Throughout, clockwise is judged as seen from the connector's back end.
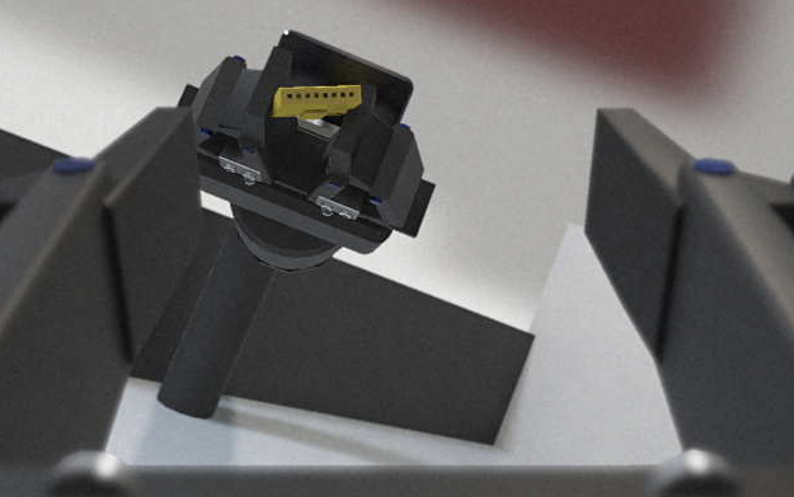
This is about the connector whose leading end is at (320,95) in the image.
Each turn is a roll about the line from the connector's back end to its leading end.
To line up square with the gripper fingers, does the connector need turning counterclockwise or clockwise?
Counterclockwise

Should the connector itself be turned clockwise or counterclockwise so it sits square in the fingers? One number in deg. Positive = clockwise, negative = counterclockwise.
-25.6
